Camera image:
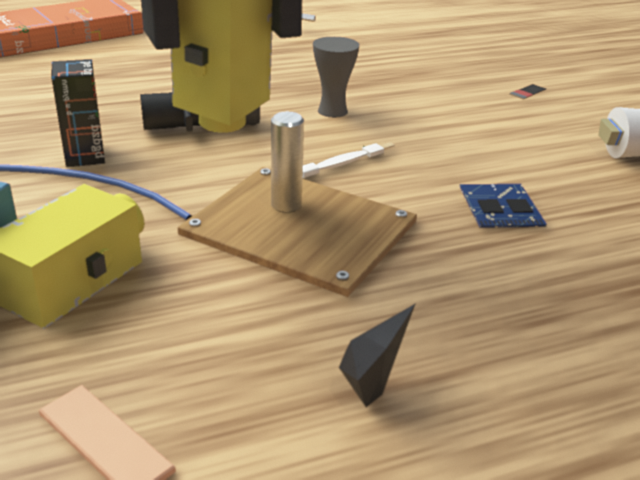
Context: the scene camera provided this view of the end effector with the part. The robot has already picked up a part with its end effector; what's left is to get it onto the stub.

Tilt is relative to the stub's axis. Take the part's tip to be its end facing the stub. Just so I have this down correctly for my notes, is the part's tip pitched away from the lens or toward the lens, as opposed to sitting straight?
Away
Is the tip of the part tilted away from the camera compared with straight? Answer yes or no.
yes
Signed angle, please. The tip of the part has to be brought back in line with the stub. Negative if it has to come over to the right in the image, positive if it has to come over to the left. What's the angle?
-2°
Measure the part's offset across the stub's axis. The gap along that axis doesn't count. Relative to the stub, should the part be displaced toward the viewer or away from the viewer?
Away from the viewer
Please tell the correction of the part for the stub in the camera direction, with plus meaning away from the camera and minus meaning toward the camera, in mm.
+10.0 mm
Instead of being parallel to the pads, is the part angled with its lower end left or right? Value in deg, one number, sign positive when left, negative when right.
1
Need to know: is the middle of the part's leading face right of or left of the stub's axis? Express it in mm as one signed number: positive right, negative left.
-27.3
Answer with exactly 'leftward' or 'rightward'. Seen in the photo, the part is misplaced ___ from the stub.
leftward
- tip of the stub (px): [287, 117]
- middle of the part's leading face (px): [222, 121]
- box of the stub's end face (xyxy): [273, 111, 301, 123]
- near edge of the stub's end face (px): [288, 123]
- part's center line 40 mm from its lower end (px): [222, 27]
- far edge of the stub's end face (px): [287, 111]
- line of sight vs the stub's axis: 66°
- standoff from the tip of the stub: 2.3 mm
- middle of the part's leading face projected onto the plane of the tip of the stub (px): [222, 127]
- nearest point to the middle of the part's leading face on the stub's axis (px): [287, 112]
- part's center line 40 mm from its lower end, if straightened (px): [218, 25]
